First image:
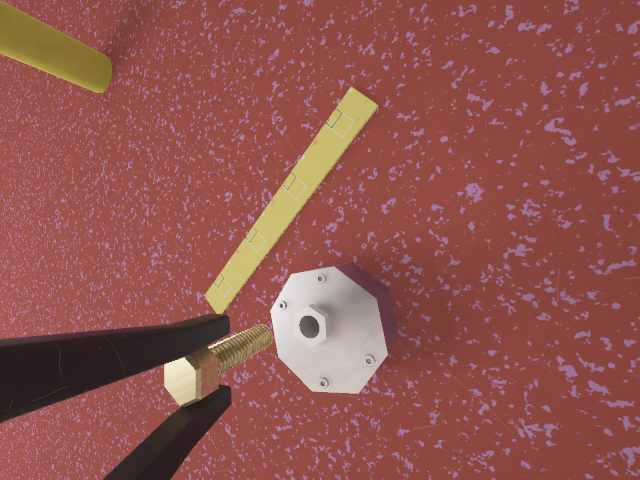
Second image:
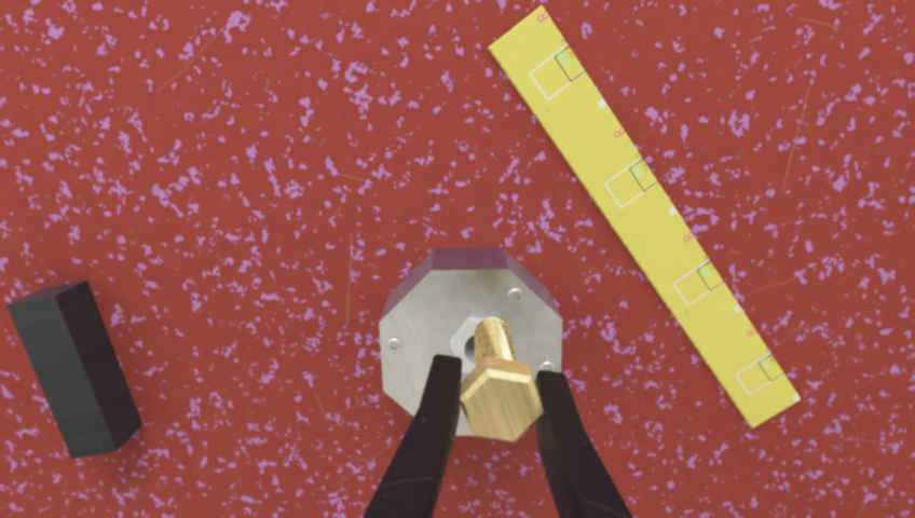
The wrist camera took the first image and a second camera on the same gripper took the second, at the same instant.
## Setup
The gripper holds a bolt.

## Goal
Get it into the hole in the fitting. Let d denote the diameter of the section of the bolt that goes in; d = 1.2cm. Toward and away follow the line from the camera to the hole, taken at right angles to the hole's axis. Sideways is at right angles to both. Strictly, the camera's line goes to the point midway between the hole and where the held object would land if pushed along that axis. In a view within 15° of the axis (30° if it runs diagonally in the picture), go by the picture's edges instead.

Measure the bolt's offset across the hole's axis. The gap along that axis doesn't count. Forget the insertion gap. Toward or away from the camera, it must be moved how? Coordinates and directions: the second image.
Away from the camera
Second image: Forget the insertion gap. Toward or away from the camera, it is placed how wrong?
Too much toward the camera
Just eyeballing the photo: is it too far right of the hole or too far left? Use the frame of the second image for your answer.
It's too far right.
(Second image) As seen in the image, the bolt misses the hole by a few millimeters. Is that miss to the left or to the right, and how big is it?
To the right, 4.0 mm
